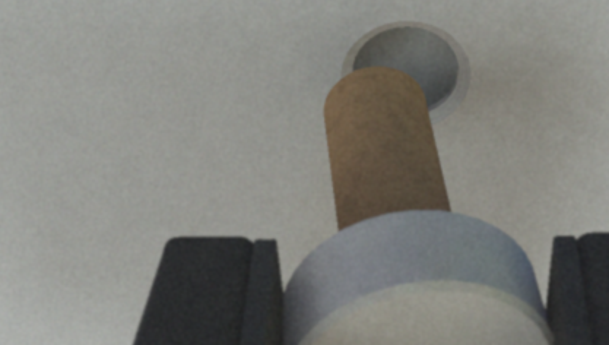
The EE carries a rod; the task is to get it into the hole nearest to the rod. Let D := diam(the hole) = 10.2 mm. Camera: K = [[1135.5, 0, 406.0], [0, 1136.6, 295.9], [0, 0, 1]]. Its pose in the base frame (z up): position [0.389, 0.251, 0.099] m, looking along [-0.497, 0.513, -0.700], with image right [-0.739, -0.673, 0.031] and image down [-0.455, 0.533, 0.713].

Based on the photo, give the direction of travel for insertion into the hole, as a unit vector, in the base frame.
[0.00, 0.00, -1.00]

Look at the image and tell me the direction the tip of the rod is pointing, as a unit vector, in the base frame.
[0.08, 0.06, -1.00]

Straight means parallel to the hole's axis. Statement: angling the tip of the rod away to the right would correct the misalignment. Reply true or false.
true

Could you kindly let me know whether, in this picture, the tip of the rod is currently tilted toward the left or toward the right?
The tip is tilted toward the left.

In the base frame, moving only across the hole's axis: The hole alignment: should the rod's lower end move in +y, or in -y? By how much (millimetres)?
-y, 1.9 mm

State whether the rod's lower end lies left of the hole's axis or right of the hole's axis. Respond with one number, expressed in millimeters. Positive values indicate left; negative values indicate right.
3.0

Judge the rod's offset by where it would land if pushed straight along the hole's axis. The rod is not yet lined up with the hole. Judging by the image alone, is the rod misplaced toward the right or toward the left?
Toward the left

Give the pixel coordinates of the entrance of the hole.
(405,77)

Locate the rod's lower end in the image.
(375,109)

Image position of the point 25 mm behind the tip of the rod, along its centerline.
(410,307)

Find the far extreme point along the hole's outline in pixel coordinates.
(407,121)

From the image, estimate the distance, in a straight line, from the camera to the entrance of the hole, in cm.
11.0 cm

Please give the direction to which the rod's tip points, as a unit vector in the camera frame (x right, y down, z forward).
[-0.13, -0.71, 0.69]

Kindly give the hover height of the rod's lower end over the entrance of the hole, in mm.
5.2 mm

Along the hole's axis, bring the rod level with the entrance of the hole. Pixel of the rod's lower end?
(374,76)
